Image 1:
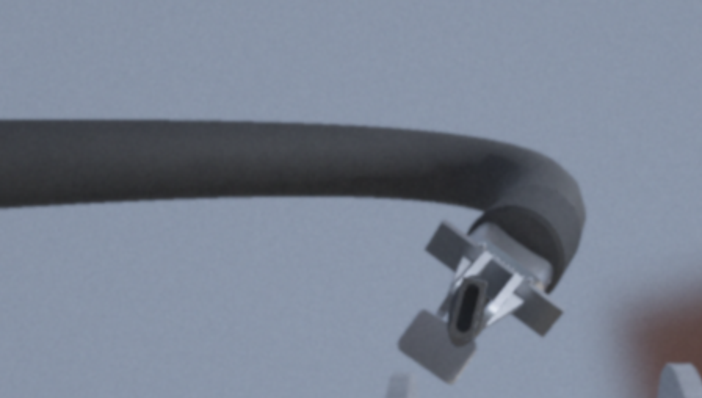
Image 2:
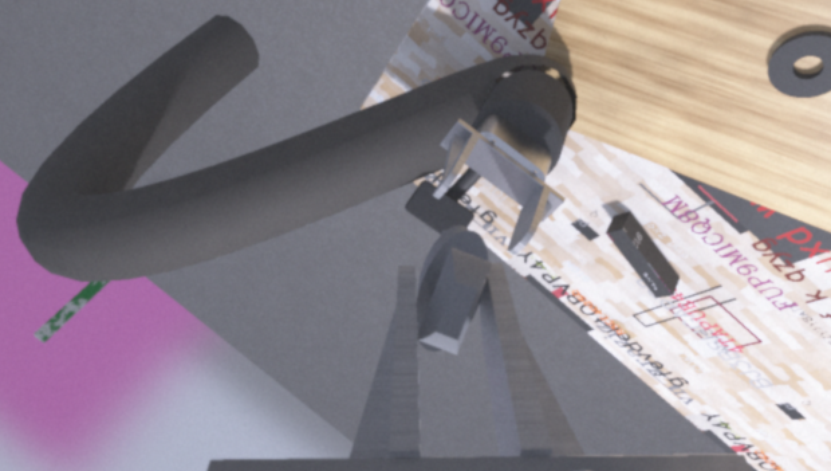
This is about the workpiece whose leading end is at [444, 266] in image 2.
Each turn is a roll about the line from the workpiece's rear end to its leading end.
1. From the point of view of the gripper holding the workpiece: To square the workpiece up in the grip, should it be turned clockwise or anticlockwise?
Anticlockwise

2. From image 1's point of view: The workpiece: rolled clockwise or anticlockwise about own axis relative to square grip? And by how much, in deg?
Anticlockwise, 22°

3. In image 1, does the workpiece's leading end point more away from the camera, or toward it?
Toward
